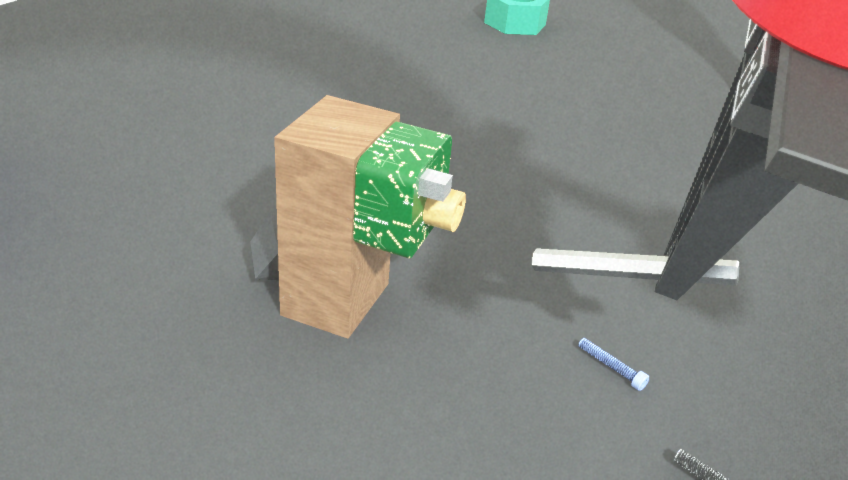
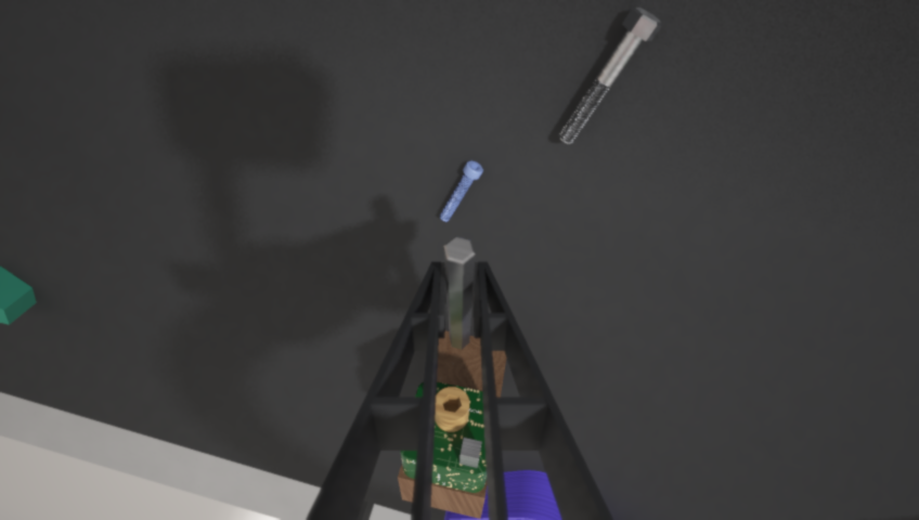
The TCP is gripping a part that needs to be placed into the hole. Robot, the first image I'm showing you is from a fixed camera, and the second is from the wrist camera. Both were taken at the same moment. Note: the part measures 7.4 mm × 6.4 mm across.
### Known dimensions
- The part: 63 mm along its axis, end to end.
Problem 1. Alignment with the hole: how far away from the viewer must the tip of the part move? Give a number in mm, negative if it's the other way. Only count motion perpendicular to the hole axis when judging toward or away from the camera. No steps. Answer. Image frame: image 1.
-5.5

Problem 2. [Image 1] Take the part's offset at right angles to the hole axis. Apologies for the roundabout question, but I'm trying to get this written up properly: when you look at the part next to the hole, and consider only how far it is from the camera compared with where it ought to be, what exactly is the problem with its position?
It's too far from the camera

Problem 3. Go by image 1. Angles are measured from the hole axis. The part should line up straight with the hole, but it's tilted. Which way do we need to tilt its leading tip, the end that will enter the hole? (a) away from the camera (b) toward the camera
b

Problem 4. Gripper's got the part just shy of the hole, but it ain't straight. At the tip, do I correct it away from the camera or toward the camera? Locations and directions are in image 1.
Toward

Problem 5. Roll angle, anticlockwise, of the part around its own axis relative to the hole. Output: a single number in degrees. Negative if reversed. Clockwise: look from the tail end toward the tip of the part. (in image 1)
-5

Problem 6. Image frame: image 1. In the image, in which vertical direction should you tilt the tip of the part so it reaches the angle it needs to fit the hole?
Up

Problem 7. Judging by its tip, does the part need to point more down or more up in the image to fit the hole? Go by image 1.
up
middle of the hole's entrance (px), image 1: [458, 212]
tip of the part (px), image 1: [534, 259]
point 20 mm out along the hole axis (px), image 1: [516, 228]
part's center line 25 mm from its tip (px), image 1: [610, 264]
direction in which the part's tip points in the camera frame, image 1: [-0.90, -0.05, 0.44]
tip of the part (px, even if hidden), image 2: [459, 340]
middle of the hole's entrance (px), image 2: [451, 403]
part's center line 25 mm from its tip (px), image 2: [459, 313]
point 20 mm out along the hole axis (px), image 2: [452, 375]
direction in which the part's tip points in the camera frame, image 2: [0.00, 0.49, 0.87]
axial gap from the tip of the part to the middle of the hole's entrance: 27.7 mm
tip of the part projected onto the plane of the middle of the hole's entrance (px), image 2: [457, 380]
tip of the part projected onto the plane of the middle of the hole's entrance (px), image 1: [455, 236]

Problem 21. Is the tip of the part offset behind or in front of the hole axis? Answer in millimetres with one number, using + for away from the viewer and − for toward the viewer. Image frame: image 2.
9.6

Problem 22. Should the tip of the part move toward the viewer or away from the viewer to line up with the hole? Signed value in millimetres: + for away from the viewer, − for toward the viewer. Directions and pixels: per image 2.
-9.6
